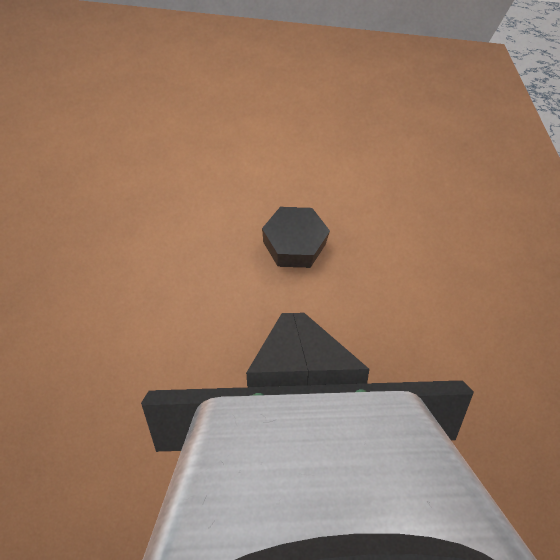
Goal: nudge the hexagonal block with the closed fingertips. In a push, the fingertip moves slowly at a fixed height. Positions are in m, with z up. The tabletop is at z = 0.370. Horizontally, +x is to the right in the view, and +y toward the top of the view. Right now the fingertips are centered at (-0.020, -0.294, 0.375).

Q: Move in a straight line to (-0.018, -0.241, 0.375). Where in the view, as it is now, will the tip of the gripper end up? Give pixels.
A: (294, 249)

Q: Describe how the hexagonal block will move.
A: It slides along with almost no turn.

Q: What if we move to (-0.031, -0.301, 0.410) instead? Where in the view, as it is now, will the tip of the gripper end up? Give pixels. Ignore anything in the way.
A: (275, 314)

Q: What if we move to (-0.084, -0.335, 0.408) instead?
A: (147, 393)
